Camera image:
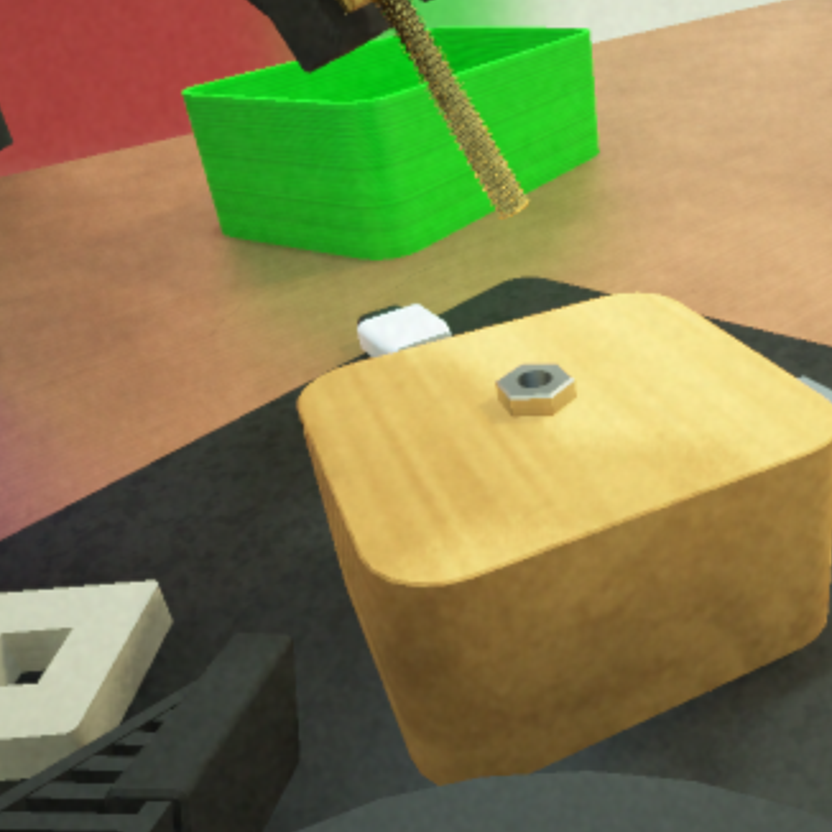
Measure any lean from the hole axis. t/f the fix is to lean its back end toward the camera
true
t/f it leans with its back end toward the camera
false
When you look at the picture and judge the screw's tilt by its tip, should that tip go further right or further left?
The tip should go further left.
